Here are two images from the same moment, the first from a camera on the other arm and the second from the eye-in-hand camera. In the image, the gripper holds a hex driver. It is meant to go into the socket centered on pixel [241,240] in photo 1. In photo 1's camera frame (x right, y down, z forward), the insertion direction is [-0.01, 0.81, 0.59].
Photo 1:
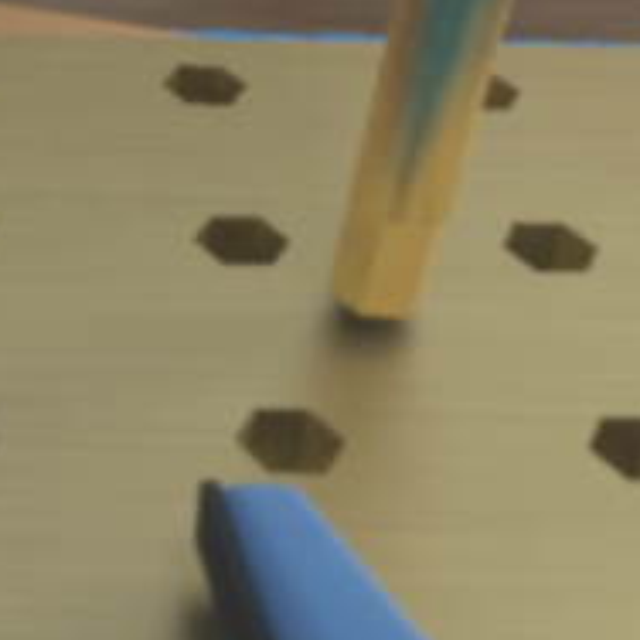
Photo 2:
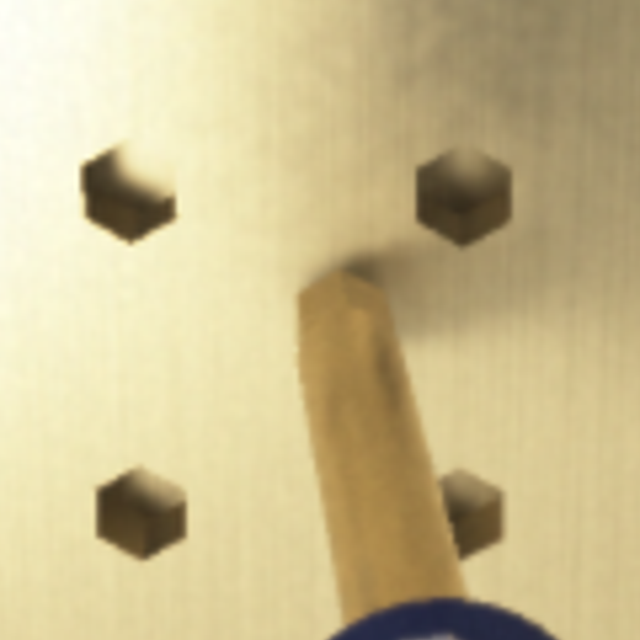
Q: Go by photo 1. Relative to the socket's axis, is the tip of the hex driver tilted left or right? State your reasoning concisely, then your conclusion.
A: Tip at (373, 298)
20 mm back along its center line: (427, 96)
If it were straight, that would be at (415, 107)
The difference has a component of 11.2 px right
At about 12.49 px/mm, that's 11.2 / 12.49 = 0.9 mm
Its rear end leans asin(0.9 / 20) = 3° that way, so its tip points left
Answer: Left

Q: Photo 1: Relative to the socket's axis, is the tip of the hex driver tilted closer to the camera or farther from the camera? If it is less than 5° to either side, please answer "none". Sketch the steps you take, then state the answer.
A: Tip at (373, 298)
20 mm back along its center line: (427, 96)
If it were straight, that would be at (415, 107)
The difference has a component of 13.8 px farther from the camera
At about 6.09 px/mm, that's 13.8 / 6.09 = 2.3 mm
Its rear end leans asin(2.3 / 20) = 7° that way, so its tip points closer to the camera
Answer: Closer

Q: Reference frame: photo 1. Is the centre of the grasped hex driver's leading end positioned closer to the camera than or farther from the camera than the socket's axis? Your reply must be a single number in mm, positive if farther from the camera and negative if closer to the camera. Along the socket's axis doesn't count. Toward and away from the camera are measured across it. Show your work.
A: Photo 1: tip at (373, 298), socket at (241, 240)
Photo 2: tip at (340, 314), socket at (463, 195)
Let g be the gap along the axis, d the offset away from photo 1's camera, and s the offset to the right in photo 1
s ≈ 12.5 mm
In photo 1 it looks -3.3 mm out along the axis: 0.82 g + 0.57 d - 0.02 s = -3.3
In photo 2 it looks -11.5 mm across the axis (right is positive): 0.93 d - 0.38 s = -11.5
Solving: g = 1.3 mm, d = -7.3 mm
Answer: -7.3

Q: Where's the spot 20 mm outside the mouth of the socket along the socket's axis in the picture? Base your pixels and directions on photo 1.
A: (271, 55)

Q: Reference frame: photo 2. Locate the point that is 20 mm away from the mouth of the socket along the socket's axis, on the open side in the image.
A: (470, 262)

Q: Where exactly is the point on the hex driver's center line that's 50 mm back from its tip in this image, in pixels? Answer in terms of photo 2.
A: (399, 581)

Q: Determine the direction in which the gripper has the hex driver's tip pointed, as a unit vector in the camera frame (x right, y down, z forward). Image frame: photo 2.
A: [-0.13, -0.49, 0.86]

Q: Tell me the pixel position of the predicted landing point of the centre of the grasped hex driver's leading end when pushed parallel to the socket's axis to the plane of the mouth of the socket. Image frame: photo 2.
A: (340, 309)

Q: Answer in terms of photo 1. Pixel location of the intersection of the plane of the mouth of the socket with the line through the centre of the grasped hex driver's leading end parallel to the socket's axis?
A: (370, 311)

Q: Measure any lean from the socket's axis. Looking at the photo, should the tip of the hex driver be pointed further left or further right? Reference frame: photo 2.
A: It should be pointed further right.

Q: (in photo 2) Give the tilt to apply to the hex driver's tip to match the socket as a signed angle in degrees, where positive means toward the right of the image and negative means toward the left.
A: +5°

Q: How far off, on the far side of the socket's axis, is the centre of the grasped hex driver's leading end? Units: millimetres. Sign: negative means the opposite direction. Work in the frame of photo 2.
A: 9.8
